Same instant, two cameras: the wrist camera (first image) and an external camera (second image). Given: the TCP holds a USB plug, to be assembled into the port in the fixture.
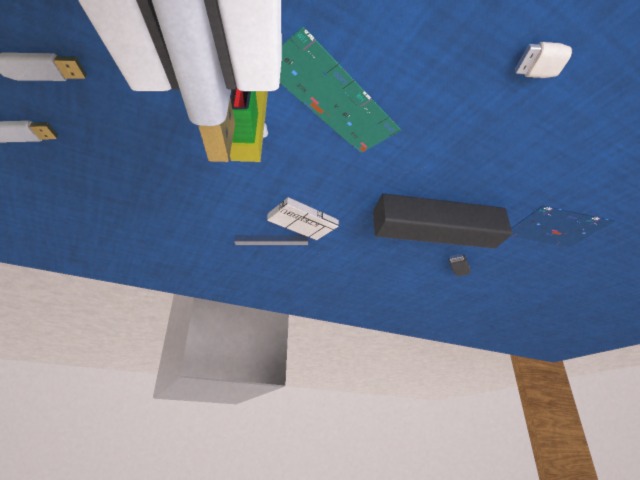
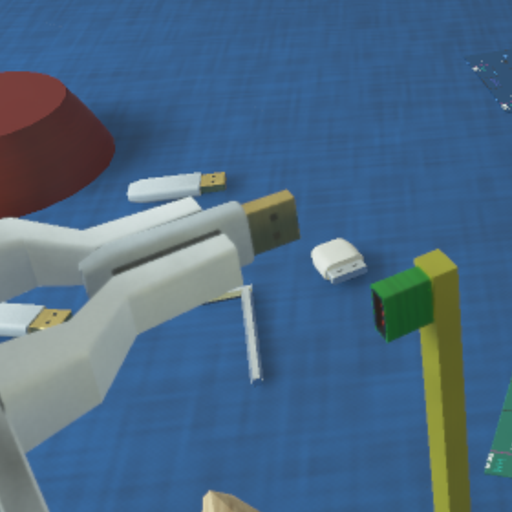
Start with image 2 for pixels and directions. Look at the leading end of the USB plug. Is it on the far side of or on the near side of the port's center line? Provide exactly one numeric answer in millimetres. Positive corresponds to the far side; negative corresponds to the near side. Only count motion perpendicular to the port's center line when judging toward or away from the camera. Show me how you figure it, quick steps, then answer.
Image 2: tip at [294, 214], port at [379, 313]
Image 1: tip at [222, 142], port at [240, 93]
Let g be the gap along the axis, d the offset away from image 2's camera, and s the offset downward in image 2
s ≈ -30.9 mm
In image 2 it looks 9.7 mm out along the axis: 0.95 g + 0.31 d + 0.02 s = 9.7
In image 1 it looks -5.7 mm across the axis (right is positive): 0.9 d - 0.44 s = -5.7
Solving: g = 17.9 mm, d = -21.4 mm
So: -21.4
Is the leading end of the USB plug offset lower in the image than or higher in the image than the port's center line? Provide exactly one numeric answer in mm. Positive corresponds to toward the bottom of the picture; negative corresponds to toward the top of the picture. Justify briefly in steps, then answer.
Tip at [294, 214], port at [379, 313]
Gap along the axis ≈ 17.9 mm
Pushed straight in, it lands at [362, 190]
Its miss has a component of 121.3 px toward the top of the picture
Scale that way ≈ 3.92 px/mm
Offset = 121.3 / 3.92 = 30.9 mm
So: -30.9
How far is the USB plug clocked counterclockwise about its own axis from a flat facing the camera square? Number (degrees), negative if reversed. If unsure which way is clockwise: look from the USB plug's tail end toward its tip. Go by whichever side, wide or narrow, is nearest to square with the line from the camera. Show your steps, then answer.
Across its tip, its midline runs from [291, 192] to [297, 234]
Square to the camera, that would run from [285, 190] to [302, 237]
So it's rolled about 34° clockwise
So: -34
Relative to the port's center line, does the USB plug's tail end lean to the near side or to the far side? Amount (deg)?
0°
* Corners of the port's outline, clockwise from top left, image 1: [234, 80], [249, 81], [245, 107], [230, 107]
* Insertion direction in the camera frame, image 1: [-0.05, 0.50, 0.86]
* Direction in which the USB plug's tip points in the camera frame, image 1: [-0.05, 0.51, 0.86]
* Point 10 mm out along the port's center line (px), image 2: [344, 328]
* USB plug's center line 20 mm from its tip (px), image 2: [211, 243]
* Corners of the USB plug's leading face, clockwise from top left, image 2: [287, 188], [294, 197], [301, 239], [293, 230]
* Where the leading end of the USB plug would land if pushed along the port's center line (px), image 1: [233, 189]
